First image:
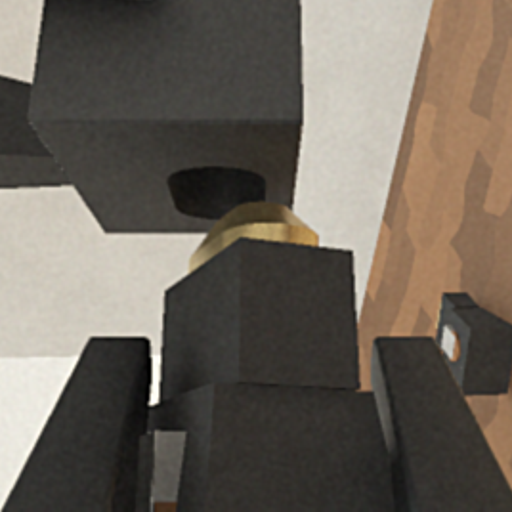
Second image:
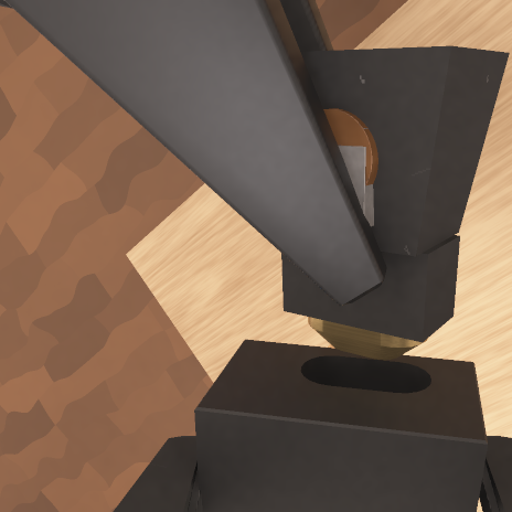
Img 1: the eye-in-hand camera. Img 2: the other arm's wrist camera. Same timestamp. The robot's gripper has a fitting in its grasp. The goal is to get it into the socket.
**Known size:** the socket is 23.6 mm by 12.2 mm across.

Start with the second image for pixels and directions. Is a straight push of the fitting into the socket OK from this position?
Not yet. Swing the fitting's tail end 2° right, pivoting on its tip. Roll it 23° counterclockwise, as seen from its tail end. Shift the fitting 4.2 mm to the near side. Then push it straight in.
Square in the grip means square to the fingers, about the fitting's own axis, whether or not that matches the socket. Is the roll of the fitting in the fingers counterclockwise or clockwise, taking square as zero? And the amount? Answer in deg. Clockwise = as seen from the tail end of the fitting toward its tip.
clockwise, 23°
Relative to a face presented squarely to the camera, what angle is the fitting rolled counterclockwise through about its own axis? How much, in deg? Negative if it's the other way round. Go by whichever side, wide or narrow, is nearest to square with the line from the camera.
-28
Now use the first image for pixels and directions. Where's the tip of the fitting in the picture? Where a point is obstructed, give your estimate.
(251, 218)
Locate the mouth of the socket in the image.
(218, 195)
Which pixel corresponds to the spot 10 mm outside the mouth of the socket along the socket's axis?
(216, 274)
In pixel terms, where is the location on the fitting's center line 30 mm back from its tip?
(249, 485)
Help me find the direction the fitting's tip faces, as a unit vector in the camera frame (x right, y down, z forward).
[0.00, -0.88, 0.48]
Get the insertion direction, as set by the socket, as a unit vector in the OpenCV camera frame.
[0.00, -0.90, 0.44]
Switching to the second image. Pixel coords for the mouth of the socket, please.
(365, 373)
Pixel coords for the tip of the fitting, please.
(366, 347)
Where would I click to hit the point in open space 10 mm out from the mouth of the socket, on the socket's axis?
(369, 322)
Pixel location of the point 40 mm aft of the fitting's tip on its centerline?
(371, 118)
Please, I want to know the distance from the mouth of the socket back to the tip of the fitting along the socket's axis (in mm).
3.1 mm
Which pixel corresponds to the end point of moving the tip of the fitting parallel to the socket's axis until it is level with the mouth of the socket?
(365, 363)
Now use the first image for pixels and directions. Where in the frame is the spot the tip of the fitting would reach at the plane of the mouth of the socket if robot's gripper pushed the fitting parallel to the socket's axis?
(251, 194)
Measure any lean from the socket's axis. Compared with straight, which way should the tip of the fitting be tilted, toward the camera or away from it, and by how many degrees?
Toward the camera, 2°
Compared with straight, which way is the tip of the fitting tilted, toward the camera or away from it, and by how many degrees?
Away from the camera, 2°
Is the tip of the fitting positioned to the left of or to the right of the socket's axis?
right
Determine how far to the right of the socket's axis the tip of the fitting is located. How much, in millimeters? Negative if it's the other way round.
+4.2
